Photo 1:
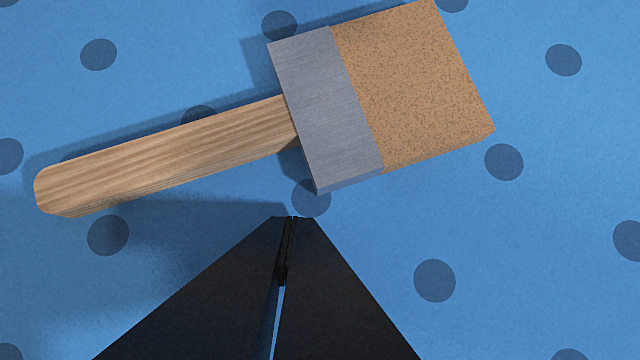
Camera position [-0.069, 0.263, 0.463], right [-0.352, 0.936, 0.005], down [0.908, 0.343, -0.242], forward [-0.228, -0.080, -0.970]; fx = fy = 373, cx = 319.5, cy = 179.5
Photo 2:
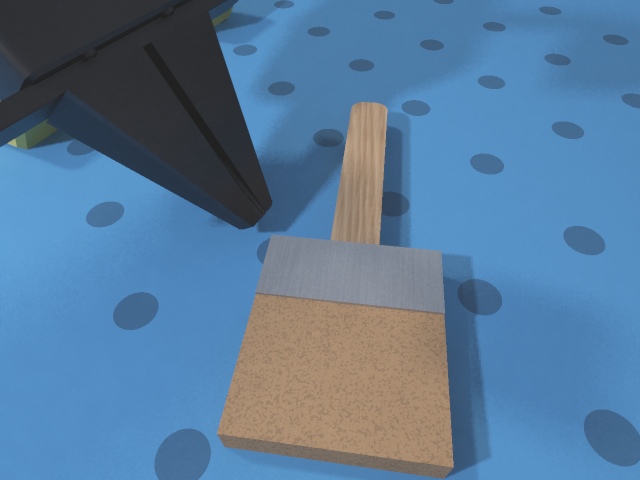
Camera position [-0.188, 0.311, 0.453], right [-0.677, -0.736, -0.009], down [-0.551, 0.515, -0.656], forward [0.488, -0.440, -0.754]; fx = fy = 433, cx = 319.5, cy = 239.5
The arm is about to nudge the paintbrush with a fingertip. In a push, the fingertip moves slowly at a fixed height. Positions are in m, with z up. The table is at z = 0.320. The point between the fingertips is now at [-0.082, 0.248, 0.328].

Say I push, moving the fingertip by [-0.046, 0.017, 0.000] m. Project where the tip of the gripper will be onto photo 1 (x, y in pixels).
[377, 129]

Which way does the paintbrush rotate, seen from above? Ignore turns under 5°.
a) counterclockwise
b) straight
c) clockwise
a
